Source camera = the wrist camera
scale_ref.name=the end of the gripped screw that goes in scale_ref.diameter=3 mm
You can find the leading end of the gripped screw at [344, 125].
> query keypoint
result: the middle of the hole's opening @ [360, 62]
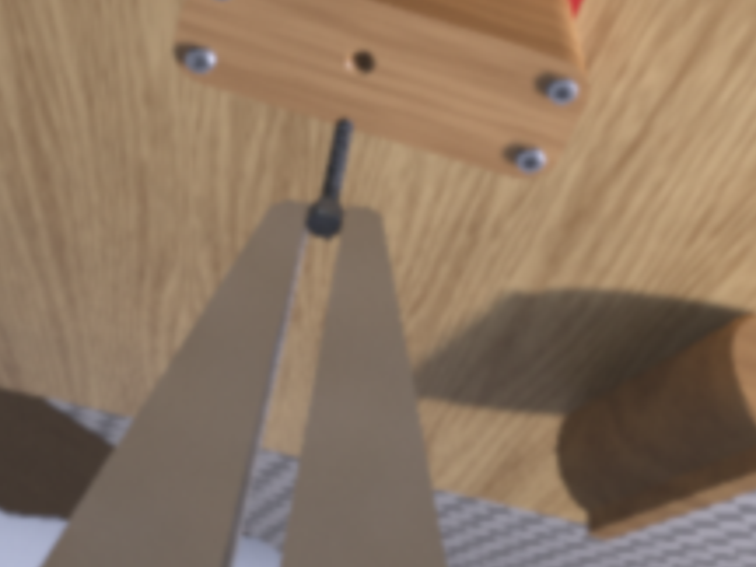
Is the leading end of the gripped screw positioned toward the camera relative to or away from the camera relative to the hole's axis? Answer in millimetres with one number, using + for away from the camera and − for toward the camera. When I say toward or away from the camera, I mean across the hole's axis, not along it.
0
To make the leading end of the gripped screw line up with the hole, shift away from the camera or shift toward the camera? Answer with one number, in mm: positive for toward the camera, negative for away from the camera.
0
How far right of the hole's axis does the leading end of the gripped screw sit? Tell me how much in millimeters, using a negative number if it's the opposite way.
-1
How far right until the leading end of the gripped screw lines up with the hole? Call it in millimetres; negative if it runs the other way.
+1
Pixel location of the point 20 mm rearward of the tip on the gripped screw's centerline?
[324, 225]
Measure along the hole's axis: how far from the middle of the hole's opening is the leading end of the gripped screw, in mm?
17 mm
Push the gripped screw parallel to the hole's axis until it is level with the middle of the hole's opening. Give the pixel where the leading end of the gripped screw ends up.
[356, 60]
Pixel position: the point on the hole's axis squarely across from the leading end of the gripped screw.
[349, 127]
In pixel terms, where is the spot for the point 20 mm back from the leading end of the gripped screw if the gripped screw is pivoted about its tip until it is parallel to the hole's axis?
[325, 225]
